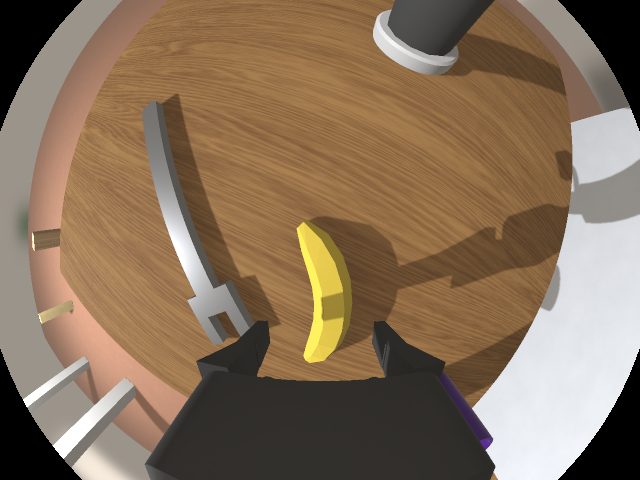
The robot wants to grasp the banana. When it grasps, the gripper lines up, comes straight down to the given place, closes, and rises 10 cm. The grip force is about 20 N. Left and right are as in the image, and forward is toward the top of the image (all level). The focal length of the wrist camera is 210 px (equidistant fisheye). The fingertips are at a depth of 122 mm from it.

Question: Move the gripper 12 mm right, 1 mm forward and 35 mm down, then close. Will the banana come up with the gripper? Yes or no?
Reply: Yes
